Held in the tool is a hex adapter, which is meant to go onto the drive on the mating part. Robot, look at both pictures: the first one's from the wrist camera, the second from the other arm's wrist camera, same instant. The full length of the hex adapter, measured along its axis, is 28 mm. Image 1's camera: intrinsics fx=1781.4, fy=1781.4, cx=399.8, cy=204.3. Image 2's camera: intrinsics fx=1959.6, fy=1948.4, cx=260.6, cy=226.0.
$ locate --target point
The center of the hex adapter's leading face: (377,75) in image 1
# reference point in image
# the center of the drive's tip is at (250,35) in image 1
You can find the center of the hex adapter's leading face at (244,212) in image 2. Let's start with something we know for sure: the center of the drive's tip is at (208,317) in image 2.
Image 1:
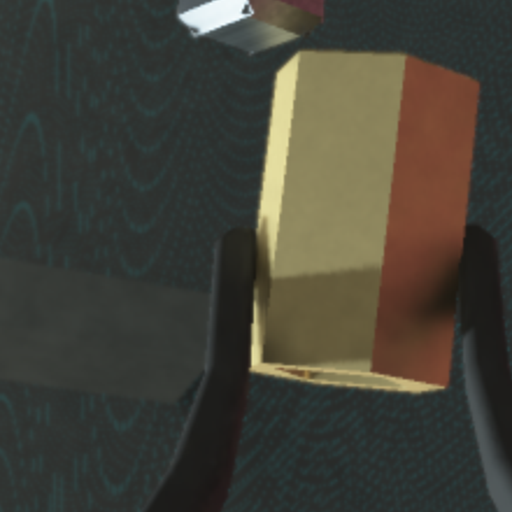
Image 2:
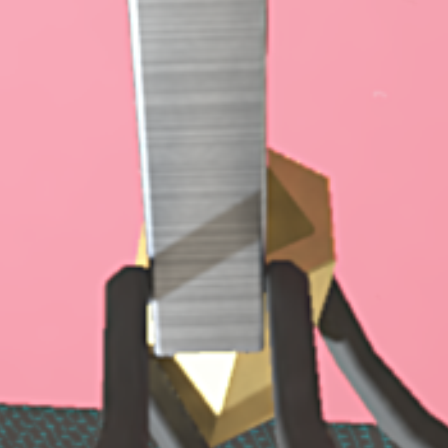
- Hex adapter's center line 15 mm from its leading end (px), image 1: (358,237)
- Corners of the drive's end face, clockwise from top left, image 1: (187,34), (246,11), (313,36), (254,57)
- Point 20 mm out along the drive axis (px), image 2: (211,429)
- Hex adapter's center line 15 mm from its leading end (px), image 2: (222,300)
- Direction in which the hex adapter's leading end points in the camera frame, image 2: [0.15, -0.57, -0.81]
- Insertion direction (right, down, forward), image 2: [0.00, -0.58, -0.82]
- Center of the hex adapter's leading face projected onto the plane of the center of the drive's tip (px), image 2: (244,204)
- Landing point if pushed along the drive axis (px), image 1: (377,61)
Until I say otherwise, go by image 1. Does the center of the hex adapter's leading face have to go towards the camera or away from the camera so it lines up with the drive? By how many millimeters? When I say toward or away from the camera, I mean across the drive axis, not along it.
5.6 mm towards
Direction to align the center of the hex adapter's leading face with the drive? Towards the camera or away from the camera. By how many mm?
5.6 mm towards
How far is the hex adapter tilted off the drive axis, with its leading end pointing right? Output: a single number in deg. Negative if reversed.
5
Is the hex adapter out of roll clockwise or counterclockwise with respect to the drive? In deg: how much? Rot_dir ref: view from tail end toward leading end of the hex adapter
30° clockwise
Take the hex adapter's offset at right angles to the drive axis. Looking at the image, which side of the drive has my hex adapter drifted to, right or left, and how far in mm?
Right, 11.4 mm
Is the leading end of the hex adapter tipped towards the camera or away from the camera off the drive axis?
Towards
